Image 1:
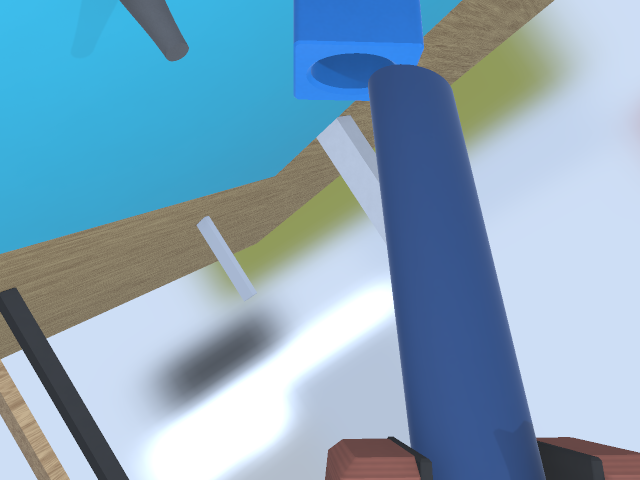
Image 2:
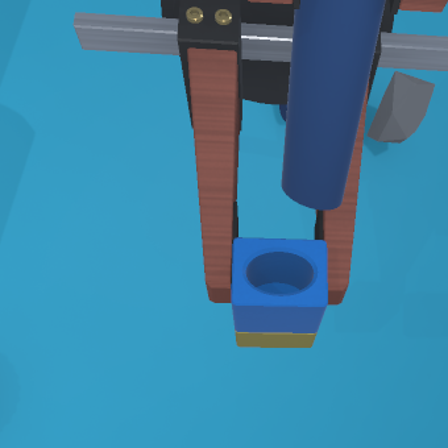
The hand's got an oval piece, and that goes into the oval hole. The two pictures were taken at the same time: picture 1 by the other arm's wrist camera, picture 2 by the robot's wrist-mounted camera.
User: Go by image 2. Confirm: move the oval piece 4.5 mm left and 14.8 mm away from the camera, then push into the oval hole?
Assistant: No. That move goes the wrong way. Swing the oval piece's back end 12° towards the camera, pivoting on its tip. Twist it 25° counterclockwise, as seen from its back end. Move the oval piece 4.5 mm left and 14.8 mm towards the camera. Then guide it straight in.
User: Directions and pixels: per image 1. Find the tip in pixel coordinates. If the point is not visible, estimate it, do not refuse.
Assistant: [410, 88]
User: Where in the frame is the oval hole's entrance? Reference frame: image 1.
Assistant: [353, 75]
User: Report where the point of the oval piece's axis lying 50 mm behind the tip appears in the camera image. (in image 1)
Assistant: [475, 450]
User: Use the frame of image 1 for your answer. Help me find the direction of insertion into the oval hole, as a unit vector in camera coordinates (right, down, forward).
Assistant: [-0.01, -0.96, 0.27]
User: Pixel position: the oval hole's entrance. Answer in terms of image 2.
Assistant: [280, 271]
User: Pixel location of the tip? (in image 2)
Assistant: [311, 194]
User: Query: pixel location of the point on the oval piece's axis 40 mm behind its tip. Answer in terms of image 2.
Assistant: [334, 34]
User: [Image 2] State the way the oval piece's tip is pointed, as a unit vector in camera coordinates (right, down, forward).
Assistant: [-0.10, 0.49, 0.86]
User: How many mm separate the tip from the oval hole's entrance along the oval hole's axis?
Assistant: 12.2 mm
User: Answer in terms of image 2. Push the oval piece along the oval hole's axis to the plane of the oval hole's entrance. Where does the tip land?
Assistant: [307, 218]
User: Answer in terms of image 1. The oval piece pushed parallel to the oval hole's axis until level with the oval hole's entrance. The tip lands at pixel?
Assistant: [405, 21]
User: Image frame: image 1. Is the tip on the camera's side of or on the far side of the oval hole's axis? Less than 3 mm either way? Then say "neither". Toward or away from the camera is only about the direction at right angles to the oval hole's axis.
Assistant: camera's side
